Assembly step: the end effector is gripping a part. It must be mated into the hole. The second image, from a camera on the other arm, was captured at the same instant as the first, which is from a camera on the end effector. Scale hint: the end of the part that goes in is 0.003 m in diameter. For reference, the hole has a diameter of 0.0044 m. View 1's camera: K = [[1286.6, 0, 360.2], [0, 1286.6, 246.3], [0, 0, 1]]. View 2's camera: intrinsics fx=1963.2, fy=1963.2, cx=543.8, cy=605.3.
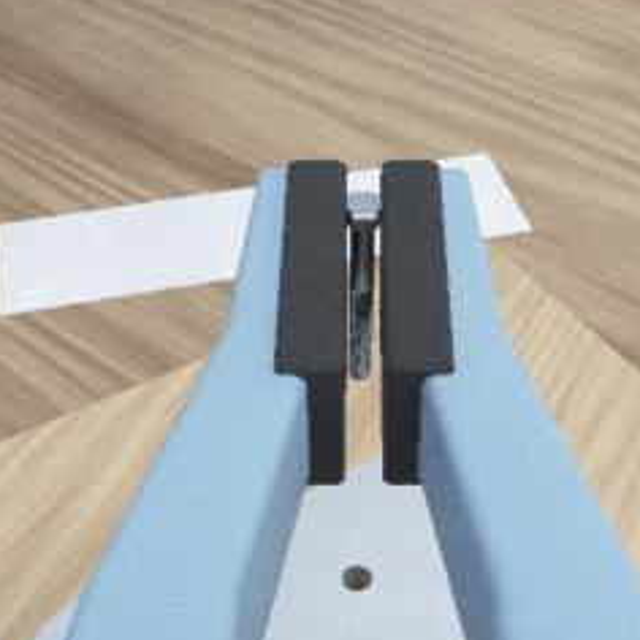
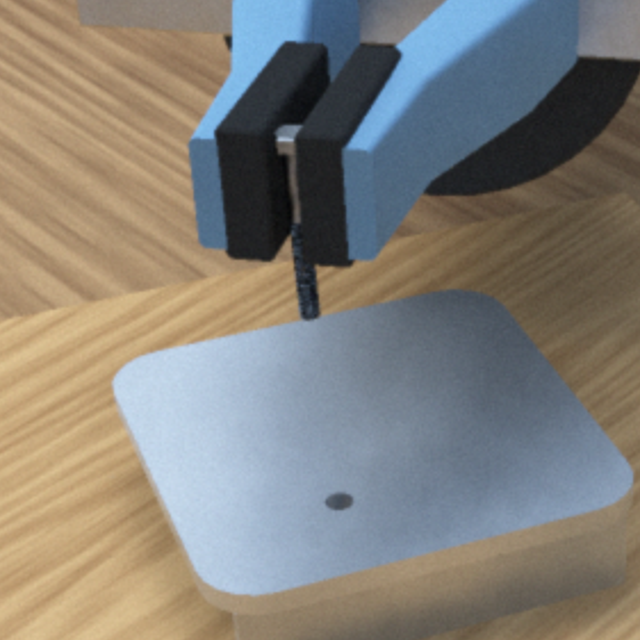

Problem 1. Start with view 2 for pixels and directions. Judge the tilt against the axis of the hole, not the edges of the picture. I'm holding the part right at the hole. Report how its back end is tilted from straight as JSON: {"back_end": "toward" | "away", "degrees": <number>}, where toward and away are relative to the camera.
{"back_end": "away", "degrees": 2.0}

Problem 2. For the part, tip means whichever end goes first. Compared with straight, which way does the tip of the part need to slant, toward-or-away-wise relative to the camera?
Away from the camera

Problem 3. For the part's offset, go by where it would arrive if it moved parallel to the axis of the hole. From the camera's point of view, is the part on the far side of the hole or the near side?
The near side

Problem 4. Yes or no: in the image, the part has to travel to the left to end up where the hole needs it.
No
